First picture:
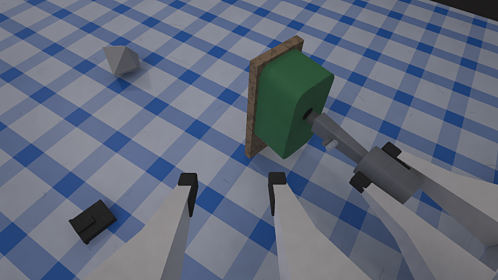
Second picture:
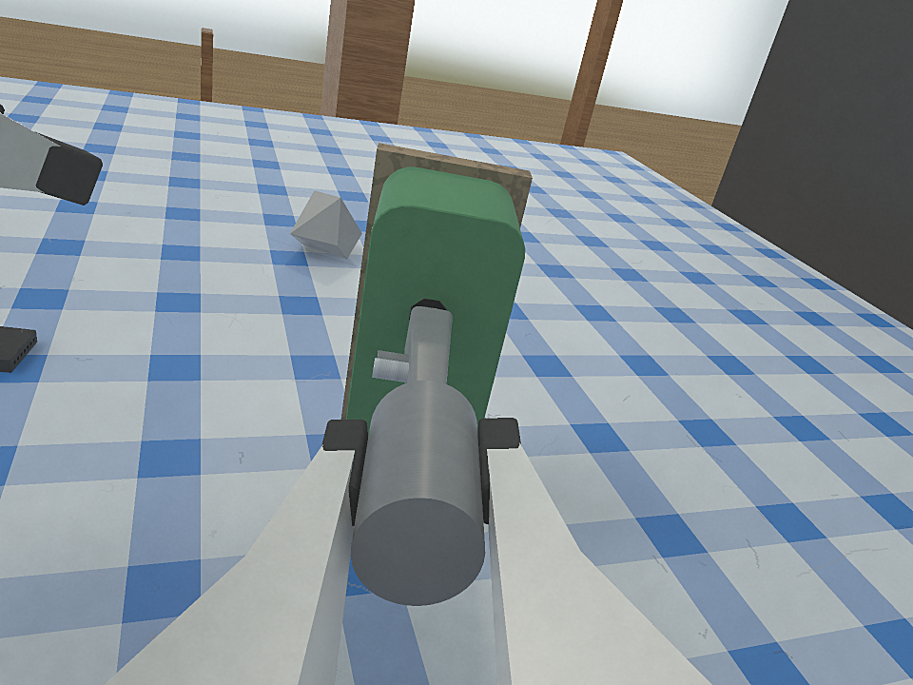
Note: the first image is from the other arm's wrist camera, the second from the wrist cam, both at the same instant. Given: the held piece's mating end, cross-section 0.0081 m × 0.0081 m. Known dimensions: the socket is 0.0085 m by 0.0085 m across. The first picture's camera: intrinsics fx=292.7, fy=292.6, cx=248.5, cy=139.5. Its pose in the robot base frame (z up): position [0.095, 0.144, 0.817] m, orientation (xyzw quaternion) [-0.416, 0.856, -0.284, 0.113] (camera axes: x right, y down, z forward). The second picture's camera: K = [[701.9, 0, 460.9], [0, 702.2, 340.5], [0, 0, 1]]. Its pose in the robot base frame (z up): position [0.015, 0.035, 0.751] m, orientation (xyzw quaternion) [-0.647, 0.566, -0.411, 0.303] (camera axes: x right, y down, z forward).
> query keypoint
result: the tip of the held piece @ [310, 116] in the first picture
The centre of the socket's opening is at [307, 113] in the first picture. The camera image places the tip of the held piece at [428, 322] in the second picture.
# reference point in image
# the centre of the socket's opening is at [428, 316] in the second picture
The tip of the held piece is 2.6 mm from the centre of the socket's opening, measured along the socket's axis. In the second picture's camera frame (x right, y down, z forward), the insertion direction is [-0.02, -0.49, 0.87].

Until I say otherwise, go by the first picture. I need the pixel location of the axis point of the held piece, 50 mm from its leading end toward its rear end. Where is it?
[375, 168]
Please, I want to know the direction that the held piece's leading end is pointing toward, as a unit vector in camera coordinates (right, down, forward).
[-0.66, -0.63, 0.41]
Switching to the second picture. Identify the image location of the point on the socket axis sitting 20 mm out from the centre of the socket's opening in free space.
[427, 359]
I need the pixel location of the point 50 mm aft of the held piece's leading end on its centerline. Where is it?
[422, 457]
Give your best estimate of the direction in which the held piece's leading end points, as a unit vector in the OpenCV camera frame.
[-0.02, -0.49, 0.87]
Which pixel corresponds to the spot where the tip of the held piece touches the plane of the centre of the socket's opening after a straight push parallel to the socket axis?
[428, 317]
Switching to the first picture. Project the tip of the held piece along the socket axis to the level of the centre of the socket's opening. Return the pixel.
[307, 114]
